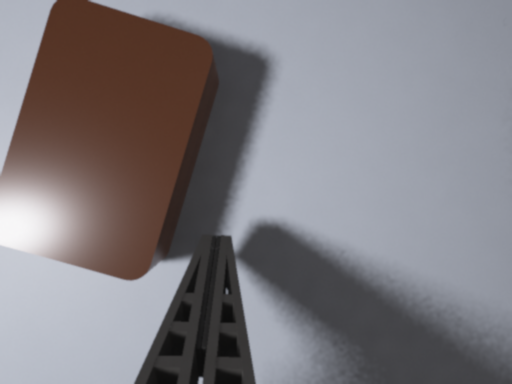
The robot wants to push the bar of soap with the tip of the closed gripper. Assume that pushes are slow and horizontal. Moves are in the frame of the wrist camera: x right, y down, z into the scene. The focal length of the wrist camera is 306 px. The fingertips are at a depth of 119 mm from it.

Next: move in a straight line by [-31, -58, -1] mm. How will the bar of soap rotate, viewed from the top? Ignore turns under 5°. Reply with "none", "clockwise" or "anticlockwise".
anticlockwise

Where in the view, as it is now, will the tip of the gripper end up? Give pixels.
[136, 100]

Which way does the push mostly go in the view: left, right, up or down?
up

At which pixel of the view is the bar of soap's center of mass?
[116, 144]
